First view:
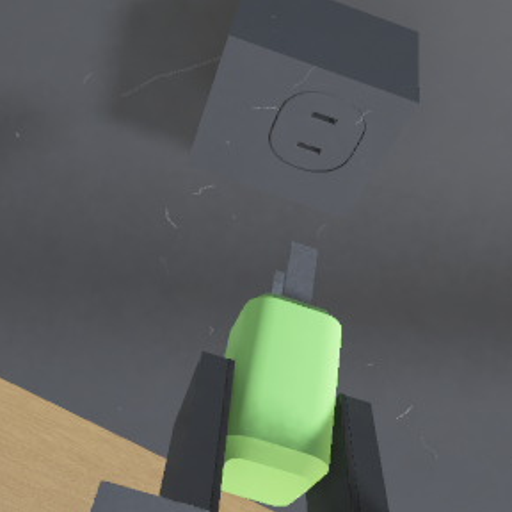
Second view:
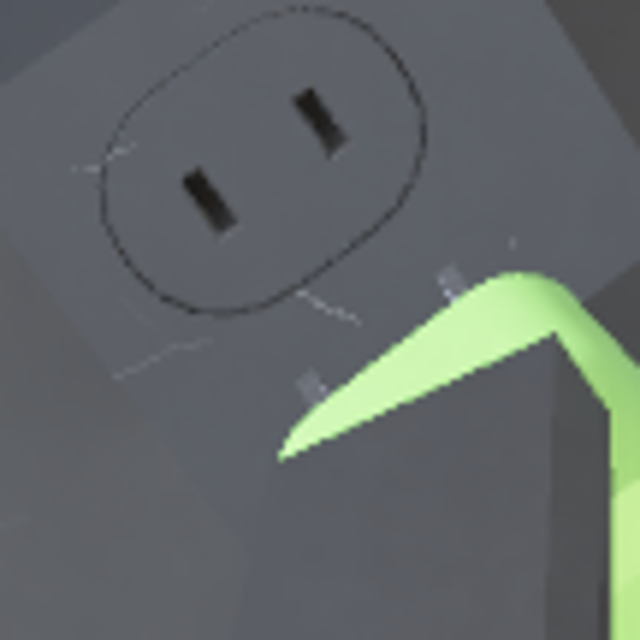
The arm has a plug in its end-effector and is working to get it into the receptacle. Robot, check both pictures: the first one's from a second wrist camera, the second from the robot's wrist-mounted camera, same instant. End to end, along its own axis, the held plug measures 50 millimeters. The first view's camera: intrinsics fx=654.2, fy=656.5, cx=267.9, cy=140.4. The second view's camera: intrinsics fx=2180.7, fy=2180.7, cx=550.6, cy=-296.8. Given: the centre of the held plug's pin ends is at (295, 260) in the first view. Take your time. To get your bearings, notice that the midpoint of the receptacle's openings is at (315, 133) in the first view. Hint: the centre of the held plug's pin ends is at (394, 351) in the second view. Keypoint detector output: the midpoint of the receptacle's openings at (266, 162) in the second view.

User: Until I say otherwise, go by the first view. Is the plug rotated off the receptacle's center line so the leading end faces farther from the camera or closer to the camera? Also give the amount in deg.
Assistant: 0°

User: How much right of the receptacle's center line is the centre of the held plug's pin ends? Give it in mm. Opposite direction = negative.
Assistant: 0.2

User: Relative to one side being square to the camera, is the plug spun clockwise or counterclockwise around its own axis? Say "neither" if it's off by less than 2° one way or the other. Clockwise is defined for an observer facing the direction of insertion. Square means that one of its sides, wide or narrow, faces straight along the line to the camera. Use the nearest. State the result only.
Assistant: clockwise

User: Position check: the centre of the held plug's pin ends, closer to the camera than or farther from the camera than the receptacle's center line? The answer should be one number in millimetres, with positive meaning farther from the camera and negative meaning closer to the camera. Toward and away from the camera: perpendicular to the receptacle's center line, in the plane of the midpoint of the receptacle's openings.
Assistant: -0.1

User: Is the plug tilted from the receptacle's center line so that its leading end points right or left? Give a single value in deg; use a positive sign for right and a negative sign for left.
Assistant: 0
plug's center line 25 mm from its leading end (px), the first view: (279, 356)
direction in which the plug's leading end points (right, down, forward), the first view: [0.16, -0.68, 0.72]
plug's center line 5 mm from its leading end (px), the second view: (413, 378)
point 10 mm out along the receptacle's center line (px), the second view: (291, 197)
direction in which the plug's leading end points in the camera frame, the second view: [-0.34, -0.12, 0.93]
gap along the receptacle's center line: 44.9 mm
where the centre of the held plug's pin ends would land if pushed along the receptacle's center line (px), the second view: (265, 161)
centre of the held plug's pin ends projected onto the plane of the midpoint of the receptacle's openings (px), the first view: (316, 133)
